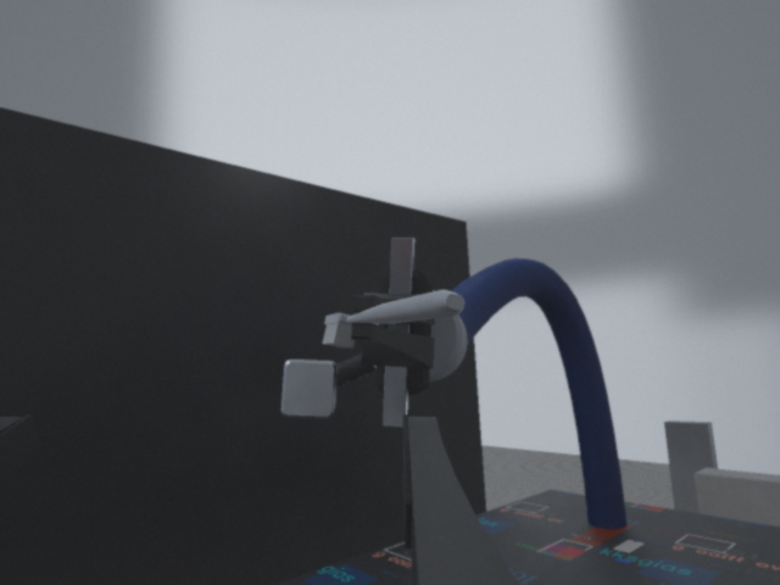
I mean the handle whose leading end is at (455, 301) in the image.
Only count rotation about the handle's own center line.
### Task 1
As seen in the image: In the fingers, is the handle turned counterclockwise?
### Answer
no
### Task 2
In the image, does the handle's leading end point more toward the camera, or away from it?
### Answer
toward
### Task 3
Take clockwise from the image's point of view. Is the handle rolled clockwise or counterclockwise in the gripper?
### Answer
clockwise
